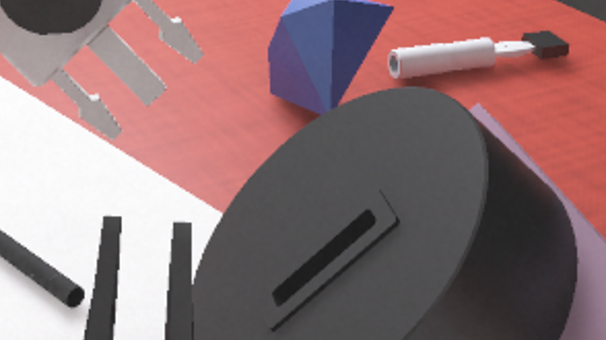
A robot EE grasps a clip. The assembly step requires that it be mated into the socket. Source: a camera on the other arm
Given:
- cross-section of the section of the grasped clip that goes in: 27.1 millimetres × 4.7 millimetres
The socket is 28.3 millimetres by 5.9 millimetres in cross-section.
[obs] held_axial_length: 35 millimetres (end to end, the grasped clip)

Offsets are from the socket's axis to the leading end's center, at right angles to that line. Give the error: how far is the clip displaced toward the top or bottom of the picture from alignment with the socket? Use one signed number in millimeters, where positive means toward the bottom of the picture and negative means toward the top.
-4 mm
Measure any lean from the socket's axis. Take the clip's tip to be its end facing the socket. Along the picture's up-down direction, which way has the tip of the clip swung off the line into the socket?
Downward
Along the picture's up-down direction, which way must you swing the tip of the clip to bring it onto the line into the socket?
Upward
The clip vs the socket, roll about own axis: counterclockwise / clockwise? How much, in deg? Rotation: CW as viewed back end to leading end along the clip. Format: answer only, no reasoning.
Counterclockwise, 8.9 degrees
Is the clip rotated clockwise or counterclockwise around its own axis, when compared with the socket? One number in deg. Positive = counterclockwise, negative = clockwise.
8.9
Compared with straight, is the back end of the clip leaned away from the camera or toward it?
Away from the camera
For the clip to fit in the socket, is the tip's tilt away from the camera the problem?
No
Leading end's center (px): [156, 95]
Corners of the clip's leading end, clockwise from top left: [109, 134], [199, 49], [204, 54], [112, 141]
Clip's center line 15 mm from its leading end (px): [103, 41]
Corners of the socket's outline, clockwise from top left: [271, 292], [368, 206], [377, 222], [277, 308]
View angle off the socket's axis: 55.3 degrees
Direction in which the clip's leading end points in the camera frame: [0.69, 0.69, 0.20]
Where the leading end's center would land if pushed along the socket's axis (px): [336, 244]
